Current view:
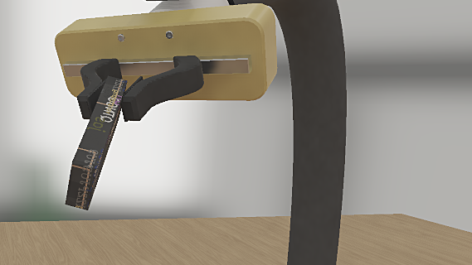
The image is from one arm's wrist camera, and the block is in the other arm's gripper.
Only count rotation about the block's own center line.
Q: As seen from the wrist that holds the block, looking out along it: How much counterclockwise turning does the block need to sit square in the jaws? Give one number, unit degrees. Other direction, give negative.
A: -25
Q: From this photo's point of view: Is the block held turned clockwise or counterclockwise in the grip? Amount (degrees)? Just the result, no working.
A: 25° clockwise
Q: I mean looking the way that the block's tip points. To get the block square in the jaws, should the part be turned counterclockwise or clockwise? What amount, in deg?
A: 25° clockwise
